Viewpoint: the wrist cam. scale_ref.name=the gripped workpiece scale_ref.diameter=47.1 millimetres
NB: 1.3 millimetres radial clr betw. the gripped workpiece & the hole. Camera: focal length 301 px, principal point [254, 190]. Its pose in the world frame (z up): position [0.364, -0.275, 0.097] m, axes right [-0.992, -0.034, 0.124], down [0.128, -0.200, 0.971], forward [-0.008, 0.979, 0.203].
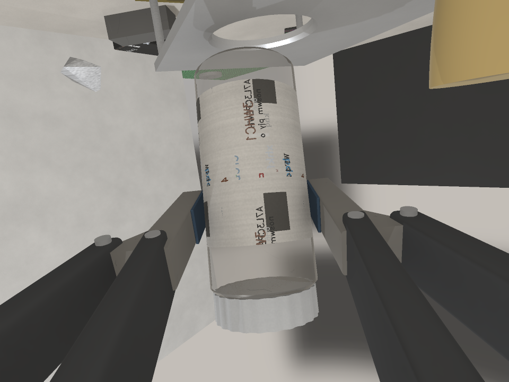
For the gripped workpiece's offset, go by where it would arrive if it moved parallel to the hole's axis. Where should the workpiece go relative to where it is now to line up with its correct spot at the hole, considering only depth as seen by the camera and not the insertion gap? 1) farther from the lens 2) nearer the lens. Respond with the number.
1
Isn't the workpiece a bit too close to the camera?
Yes
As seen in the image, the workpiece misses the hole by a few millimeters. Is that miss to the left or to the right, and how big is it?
To the left, 11.0 mm
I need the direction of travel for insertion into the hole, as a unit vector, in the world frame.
[0.00, 0.00, -1.00]
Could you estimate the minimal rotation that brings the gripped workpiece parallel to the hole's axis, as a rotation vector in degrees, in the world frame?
[-18, -2, 0]
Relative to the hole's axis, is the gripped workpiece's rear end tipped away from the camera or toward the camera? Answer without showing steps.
Toward
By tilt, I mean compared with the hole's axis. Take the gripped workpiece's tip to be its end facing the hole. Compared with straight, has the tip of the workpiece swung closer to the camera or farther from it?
farther
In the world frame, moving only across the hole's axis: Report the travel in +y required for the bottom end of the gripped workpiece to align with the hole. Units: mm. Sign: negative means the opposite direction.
8.9
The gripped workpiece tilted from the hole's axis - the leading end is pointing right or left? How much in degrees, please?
Right, 1 degree
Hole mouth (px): [262, 35]
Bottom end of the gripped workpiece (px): [243, 73]
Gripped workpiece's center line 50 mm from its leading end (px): [253, 176]
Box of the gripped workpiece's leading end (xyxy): [198, 46, 288, 93]
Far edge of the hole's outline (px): [262, 48]
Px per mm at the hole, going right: 2.0
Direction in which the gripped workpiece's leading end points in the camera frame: [-0.09, -0.99, 0.11]
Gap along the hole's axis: 17.9 mm
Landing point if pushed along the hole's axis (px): [238, 32]
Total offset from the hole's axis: 14.6 mm
